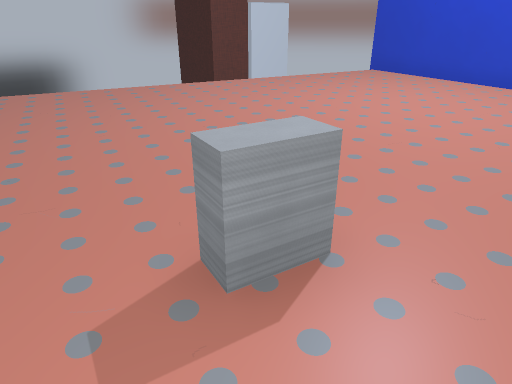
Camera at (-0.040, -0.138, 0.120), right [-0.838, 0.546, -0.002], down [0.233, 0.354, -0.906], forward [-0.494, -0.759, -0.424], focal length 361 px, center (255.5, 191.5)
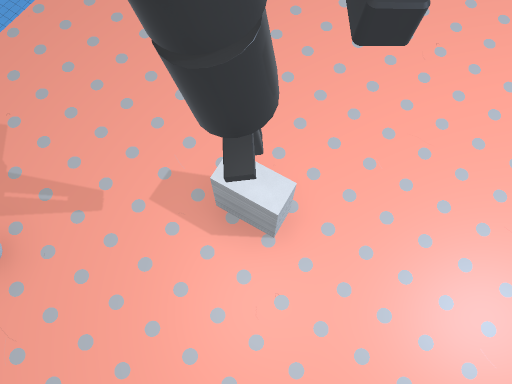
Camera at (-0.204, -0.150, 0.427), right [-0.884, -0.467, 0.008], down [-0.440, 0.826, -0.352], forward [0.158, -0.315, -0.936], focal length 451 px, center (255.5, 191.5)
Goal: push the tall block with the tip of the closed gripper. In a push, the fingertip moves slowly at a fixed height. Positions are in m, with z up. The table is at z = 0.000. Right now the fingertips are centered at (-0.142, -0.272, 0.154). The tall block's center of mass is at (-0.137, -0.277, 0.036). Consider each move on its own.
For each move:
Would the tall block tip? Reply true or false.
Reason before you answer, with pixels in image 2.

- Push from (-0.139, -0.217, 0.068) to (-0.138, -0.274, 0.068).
Center of mass: (253, 195)
Path: (220, 244) to (252, 185)
The push is 0.068 m up, and the edge of the base is 0.016 m past the center of mass.
Tipping takes table friction over about 0.2, and most tables have more.
Answer: true

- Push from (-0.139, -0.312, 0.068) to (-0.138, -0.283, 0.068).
Center of mass: (253, 195)
Path: (273, 150) to (257, 176)
The push is 0.068 m up, and the edge of the base is 0.016 m past the center of mass.
Tipping takes table friction over about 0.2, and most tables have more.
Answer: true
